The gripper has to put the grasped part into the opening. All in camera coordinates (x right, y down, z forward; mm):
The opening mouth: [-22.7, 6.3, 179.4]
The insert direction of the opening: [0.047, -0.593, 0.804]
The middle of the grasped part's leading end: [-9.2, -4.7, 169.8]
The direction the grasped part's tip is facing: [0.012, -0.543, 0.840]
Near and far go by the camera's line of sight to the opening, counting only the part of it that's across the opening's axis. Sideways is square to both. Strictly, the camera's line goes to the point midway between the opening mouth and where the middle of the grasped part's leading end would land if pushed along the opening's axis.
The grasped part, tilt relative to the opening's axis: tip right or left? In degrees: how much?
Left, 1.2°
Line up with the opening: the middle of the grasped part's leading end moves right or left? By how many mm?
Left, 10.1 mm
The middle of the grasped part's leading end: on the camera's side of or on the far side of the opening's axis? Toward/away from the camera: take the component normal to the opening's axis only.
Camera's side
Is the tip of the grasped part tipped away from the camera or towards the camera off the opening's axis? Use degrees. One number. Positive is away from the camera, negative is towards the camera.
+3.9
